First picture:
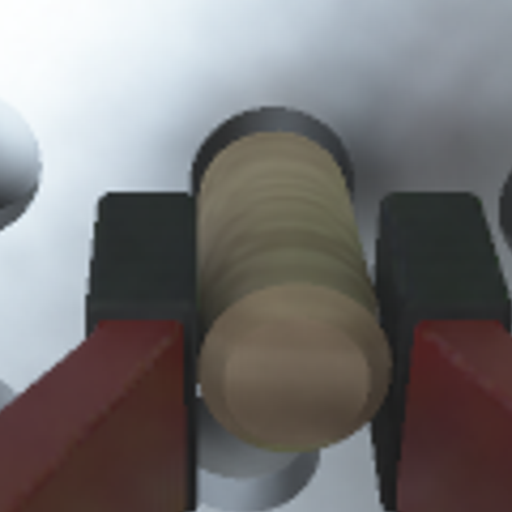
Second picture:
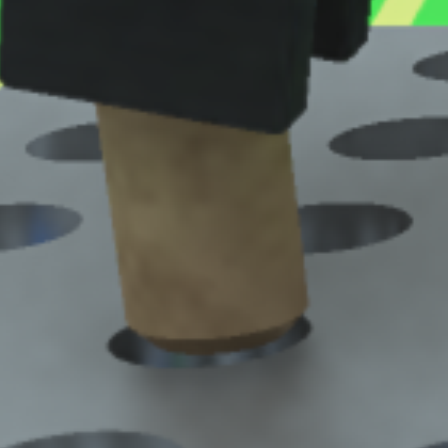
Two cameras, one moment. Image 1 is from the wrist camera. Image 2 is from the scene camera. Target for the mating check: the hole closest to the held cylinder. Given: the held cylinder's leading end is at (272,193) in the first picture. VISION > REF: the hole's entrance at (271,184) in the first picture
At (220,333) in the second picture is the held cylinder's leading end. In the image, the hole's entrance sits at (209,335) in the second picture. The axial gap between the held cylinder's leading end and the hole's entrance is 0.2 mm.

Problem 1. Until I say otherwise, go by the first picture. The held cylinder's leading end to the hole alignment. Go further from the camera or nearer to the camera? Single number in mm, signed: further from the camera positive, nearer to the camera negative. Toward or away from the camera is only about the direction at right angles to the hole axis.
-0.9
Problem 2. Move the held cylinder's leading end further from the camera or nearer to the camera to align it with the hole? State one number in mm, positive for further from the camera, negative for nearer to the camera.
-0.9
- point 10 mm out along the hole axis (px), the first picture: (276,222)
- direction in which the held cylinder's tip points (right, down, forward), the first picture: [0.00, -0.37, 0.93]
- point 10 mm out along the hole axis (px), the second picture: (194,222)
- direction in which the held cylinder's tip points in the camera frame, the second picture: [0.05, 0.90, 0.43]
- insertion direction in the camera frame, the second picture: [0.05, 0.90, 0.43]
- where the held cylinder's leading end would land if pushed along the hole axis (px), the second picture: (220,335)
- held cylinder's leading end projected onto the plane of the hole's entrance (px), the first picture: (272,193)
